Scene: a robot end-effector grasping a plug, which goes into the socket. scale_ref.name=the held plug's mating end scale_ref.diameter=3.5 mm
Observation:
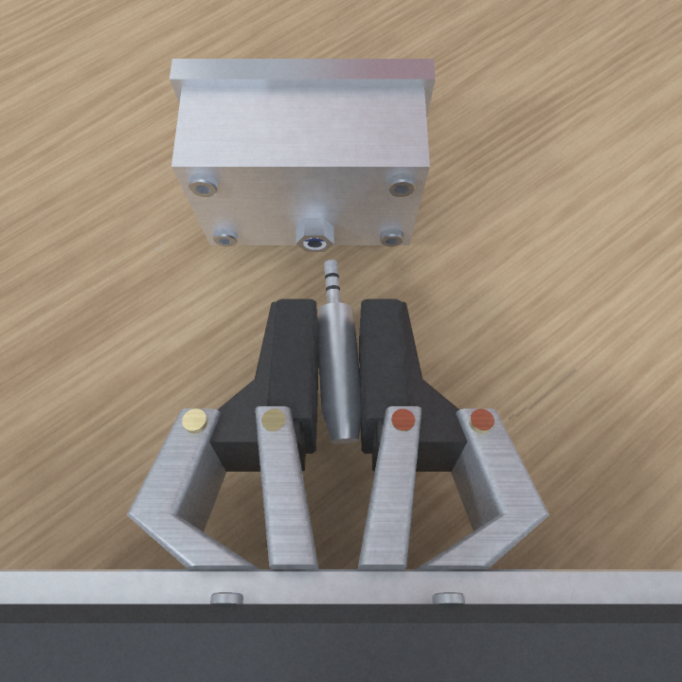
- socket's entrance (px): (314, 243)
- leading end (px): (330, 261)
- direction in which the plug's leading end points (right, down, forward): [-0.08, -0.92, 0.37]
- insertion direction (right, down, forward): [0.00, -0.95, 0.32]
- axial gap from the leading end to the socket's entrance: 4.7 mm
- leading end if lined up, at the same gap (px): (314, 260)
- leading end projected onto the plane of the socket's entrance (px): (330, 245)
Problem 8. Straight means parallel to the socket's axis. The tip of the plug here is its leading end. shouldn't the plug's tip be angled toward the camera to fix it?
yes
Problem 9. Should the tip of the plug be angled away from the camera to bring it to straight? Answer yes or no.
no
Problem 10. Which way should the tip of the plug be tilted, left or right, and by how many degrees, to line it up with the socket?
Right, 4 degrees
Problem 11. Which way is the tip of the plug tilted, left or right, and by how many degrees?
Left, 4 degrees
